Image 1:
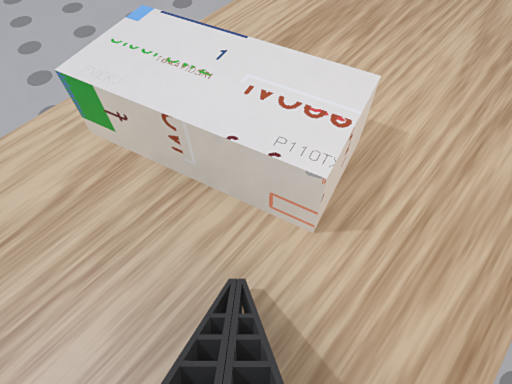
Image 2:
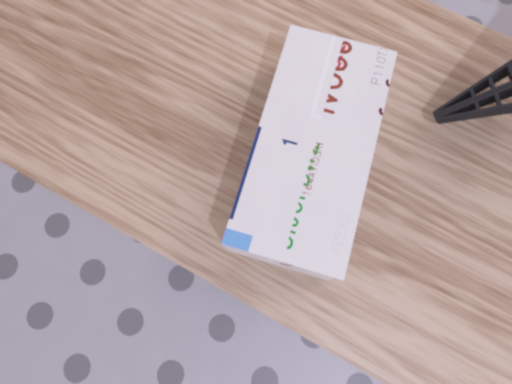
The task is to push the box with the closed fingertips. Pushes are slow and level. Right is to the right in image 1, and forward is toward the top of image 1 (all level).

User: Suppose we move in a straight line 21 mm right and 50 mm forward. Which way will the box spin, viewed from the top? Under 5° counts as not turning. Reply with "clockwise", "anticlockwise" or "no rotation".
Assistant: anticlockwise

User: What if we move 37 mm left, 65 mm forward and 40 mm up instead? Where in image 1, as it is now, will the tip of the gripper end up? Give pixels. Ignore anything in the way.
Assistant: (125, 60)
